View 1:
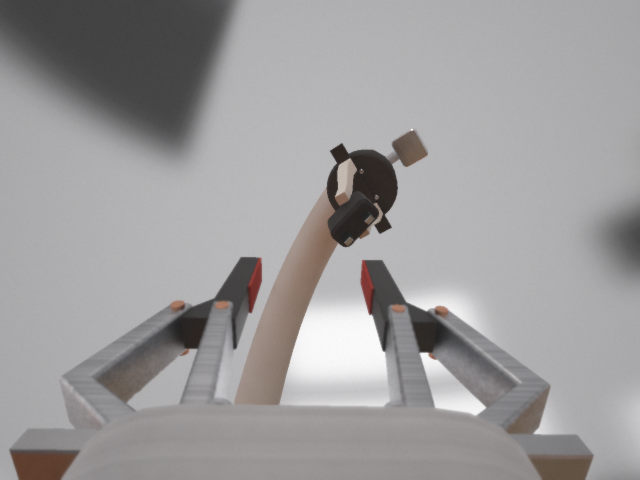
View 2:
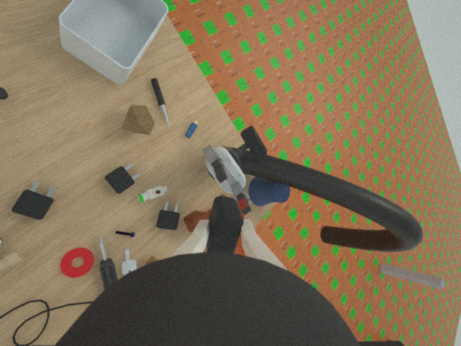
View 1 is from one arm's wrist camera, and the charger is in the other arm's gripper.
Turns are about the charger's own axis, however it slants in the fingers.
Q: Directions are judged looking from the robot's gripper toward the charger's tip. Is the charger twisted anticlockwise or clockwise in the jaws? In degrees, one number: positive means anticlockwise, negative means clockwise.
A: -16

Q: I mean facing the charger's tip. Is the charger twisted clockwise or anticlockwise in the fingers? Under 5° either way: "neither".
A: anticlockwise

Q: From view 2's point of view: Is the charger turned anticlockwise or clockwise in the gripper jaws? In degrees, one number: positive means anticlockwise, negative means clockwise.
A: -16

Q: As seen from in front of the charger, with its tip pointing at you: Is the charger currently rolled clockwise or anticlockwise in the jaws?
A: anticlockwise
